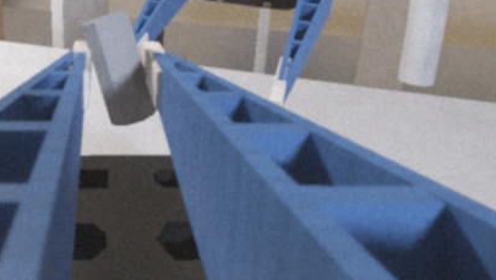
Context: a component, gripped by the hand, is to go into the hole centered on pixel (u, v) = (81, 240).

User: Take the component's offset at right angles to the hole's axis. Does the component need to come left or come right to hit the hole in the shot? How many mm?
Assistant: Left, 16.3 mm
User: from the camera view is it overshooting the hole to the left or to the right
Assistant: to the right
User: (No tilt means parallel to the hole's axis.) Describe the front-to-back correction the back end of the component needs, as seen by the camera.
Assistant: Leaning toward the camera
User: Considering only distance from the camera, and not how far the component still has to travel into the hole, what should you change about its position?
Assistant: Move it closer to the camera
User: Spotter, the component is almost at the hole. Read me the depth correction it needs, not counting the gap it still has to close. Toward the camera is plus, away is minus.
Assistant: +17.6 mm
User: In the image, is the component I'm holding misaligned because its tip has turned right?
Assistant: Yes
